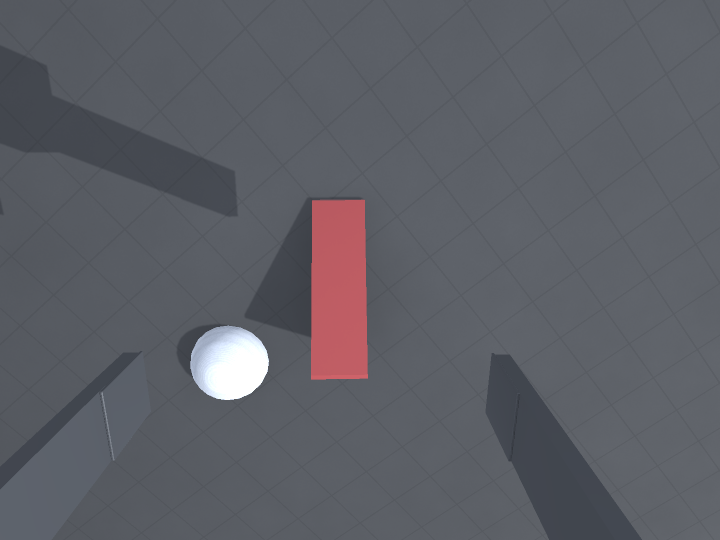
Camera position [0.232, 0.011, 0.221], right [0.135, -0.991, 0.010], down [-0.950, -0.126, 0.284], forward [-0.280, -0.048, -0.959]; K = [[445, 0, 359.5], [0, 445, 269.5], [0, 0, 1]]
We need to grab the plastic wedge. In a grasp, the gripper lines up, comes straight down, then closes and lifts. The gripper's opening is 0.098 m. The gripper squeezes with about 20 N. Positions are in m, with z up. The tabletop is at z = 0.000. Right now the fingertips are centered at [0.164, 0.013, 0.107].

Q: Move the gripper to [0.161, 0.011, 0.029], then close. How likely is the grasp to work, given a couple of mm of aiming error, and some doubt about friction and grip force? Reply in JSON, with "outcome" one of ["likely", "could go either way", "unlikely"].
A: {"outcome": "could go either way"}

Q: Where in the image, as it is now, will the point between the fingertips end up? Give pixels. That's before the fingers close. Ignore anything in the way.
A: [336, 298]

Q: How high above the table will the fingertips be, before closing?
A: 0.029 m
